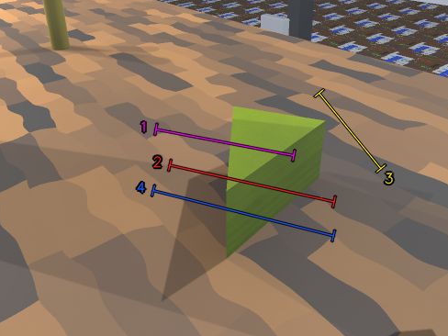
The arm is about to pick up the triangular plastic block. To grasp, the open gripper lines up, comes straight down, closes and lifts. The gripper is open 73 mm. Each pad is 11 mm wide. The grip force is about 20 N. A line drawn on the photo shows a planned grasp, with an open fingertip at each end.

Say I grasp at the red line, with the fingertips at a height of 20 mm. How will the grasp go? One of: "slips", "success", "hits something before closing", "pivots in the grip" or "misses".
success
